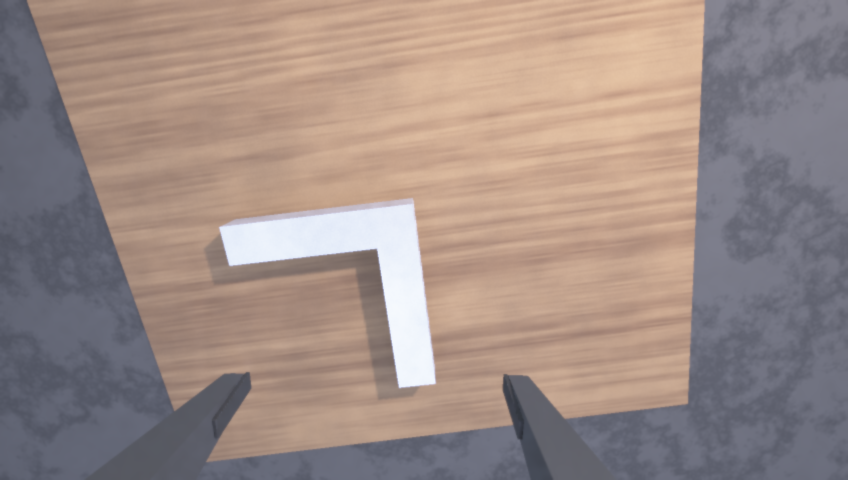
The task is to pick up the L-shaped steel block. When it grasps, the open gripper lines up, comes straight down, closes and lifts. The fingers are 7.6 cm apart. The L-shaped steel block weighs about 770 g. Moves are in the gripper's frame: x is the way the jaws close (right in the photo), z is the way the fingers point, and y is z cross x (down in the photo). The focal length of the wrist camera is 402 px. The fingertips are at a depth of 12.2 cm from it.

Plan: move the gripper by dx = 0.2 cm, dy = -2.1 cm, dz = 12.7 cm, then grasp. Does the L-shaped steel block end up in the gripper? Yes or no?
No

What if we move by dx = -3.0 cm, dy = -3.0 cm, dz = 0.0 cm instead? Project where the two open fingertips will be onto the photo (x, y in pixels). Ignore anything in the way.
(132, 287) and (403, 289)

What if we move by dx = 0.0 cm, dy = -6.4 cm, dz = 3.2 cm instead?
(270, 157) and (496, 160)

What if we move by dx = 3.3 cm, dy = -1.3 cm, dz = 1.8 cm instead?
(367, 314) and (592, 316)

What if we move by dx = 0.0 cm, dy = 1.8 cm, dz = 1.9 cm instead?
(277, 392) and (489, 394)

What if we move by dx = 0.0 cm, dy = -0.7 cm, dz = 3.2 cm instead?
(284, 312) and (487, 313)

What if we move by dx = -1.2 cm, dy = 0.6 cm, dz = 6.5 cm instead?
(283, 306) and (448, 308)

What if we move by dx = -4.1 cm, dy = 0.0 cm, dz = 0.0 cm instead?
(115, 379) and (368, 380)
